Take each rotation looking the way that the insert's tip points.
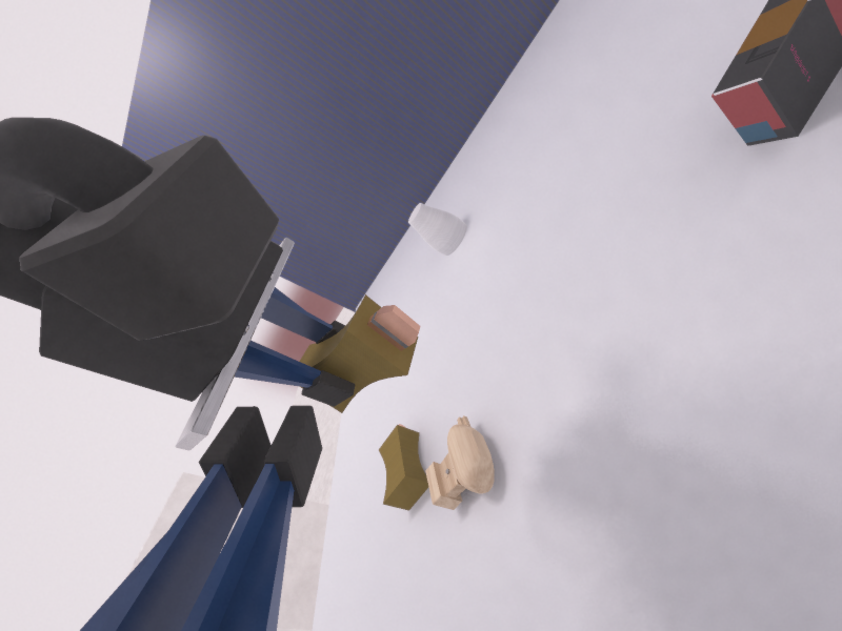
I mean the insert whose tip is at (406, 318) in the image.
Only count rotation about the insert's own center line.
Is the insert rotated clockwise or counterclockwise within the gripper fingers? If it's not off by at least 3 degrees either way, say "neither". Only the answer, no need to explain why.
Counterclockwise
